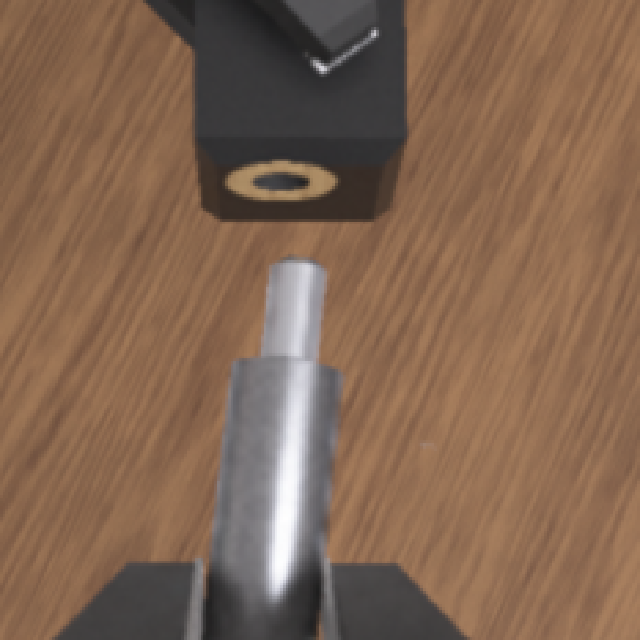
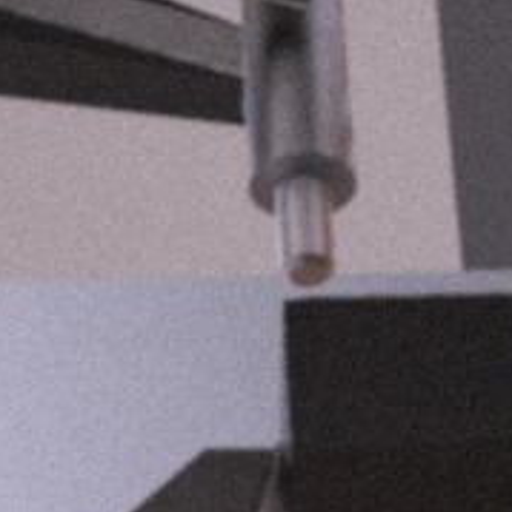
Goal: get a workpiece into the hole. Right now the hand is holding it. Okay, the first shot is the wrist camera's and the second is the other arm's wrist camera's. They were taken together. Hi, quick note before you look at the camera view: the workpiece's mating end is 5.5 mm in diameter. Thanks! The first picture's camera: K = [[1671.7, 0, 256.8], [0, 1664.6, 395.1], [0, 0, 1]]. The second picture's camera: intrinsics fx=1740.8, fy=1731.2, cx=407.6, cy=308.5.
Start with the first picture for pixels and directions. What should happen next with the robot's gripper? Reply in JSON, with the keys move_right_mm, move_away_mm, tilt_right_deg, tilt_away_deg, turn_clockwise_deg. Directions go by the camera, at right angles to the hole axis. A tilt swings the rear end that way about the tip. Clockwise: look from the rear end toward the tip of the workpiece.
{"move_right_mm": -1.8, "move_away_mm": 3.9, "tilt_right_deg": 6, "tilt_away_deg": 0, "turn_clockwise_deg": 0}
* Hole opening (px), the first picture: (281, 182)
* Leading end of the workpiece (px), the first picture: (299, 262)
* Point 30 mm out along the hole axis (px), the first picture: (280, 474)
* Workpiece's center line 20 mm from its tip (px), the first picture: (277, 462)
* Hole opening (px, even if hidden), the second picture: (355, 340)
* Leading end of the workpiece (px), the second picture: (308, 276)
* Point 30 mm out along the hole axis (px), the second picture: (336, 117)
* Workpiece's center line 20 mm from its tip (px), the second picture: (298, 118)
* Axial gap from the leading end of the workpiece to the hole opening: 9.6 mm
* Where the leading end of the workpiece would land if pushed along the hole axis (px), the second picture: (313, 353)
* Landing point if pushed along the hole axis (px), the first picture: (299, 168)

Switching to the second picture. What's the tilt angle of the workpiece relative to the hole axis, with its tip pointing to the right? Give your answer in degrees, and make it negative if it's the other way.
0
